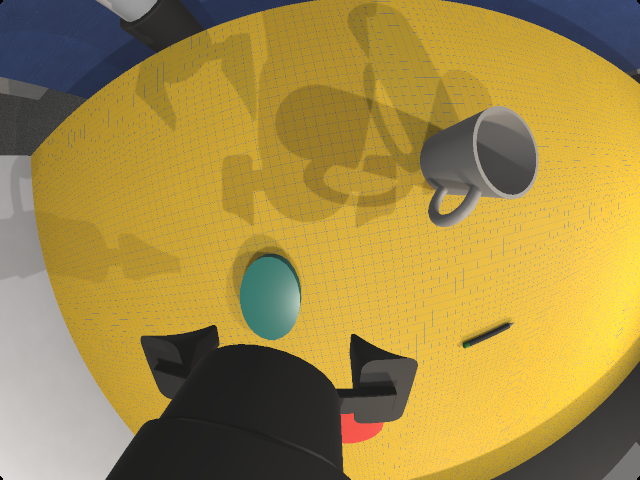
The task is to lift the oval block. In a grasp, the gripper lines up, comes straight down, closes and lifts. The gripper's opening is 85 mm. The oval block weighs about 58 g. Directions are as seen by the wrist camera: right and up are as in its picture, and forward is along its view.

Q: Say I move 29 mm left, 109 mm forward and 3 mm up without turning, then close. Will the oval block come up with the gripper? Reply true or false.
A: true
